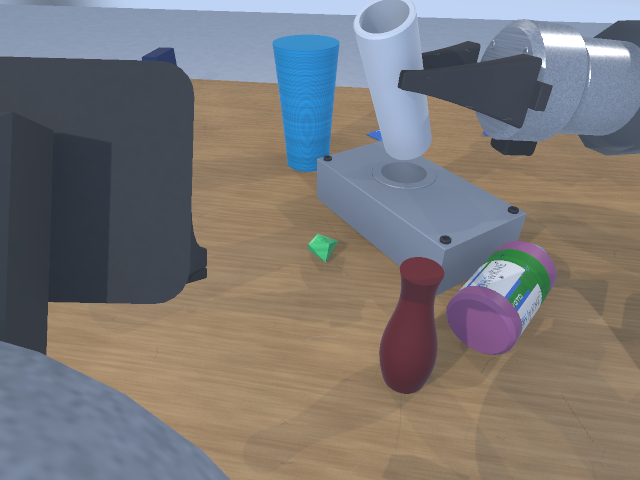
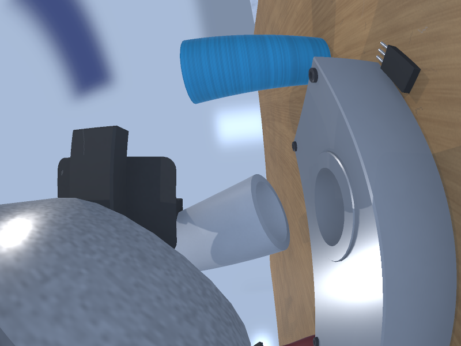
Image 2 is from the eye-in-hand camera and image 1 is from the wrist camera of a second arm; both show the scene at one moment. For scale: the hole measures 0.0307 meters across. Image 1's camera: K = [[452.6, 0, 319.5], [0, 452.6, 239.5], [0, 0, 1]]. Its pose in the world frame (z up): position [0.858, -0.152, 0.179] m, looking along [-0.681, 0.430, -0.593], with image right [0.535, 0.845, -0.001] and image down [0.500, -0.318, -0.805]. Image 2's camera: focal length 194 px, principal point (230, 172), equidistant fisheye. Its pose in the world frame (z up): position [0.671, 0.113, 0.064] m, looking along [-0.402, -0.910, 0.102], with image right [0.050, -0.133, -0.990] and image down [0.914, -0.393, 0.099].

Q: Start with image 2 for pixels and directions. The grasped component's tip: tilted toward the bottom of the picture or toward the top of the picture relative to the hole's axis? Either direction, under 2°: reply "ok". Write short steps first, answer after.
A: Tip at (272, 211)
50 mm back along its center line: (182, 243)
If it were straight, that would be at (149, 218)
The difference has a component of 28.4 px toward the bottom of the picture
At about 2.15 px/mm, that's 28.4 / 2.15 = 13.2 mm
Its back end leans asin(13.2 / 50) = 15° that way, so its tip points toward the top of the picture
Final answer: up
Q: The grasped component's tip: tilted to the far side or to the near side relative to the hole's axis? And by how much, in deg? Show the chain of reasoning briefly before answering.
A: If it were straight, the grasped component would be seen about 84° from end-on
It's seen about 109° from end-on
Its back end leans 109 - 84 = 25° to the far side, so its tip points to the near side
Final answer: 25° to the near side
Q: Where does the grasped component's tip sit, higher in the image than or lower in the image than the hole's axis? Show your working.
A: Tip at (272, 211), hole at (326, 207)
Gap along the axis ≈ 21.6 mm
Pushed straight in, it lands at (327, 204)
Its miss has a component of 2.9 px toward the top of the picture
Scale that way ≈ 2.57 px/mm
Offset = 2.9 / 2.57 = 1.1 mm
Final answer: higher
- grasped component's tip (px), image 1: (407, 141)
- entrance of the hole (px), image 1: (403, 172)
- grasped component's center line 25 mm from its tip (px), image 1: (402, 114)
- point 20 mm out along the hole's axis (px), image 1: (407, 144)
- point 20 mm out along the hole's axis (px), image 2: (277, 213)
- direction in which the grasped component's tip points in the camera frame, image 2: [0.80, -0.43, -0.43]
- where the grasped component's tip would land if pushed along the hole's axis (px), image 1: (403, 171)
